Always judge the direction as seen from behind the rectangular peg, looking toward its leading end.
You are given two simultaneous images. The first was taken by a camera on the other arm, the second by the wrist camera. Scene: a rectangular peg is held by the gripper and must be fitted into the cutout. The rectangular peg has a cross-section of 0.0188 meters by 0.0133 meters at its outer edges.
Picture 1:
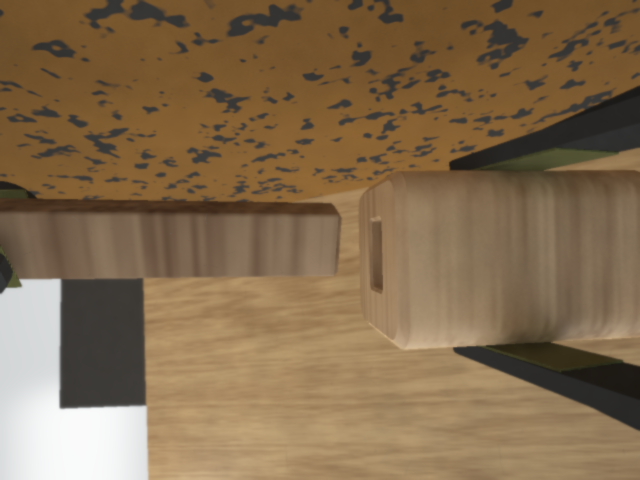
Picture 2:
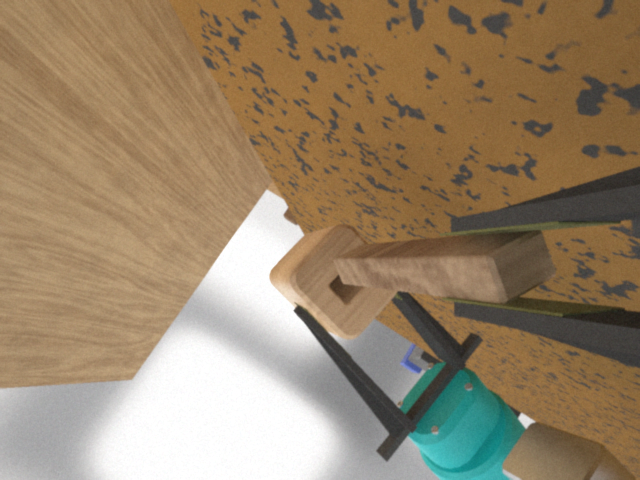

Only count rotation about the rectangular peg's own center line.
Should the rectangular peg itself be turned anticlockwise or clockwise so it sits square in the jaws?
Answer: clockwise
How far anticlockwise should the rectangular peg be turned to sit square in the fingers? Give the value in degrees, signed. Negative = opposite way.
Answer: -21.5
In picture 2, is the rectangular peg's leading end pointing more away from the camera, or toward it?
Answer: away
